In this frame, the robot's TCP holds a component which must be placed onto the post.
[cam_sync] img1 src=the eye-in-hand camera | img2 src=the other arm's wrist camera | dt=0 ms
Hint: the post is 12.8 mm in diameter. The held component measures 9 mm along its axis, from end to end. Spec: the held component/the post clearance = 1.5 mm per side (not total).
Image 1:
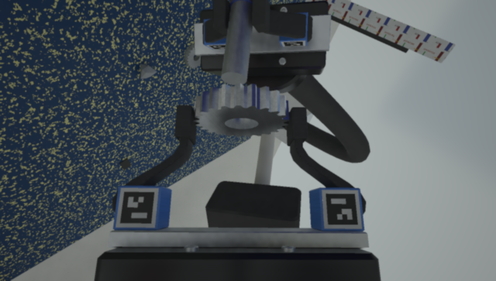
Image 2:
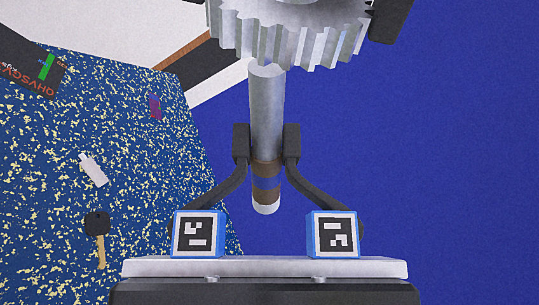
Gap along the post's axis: 13.5 mm
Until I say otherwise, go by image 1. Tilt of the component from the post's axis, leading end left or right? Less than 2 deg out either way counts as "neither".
Left
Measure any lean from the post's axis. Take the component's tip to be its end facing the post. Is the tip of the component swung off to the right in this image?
No.
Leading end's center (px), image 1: (241, 105)
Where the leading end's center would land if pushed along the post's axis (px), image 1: (244, 80)
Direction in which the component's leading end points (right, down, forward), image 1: [0.01, -0.96, 0.26]
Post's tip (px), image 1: (233, 78)
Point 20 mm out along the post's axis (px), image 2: (267, 1)
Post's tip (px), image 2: (267, 66)
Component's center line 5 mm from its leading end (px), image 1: (241, 115)
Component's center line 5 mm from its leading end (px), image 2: (288, 8)
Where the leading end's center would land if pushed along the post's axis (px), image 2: (283, 68)
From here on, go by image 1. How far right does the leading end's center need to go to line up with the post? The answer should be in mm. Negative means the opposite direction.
-5.4
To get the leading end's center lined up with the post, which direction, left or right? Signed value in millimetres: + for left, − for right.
+5.4
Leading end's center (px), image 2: (285, 26)
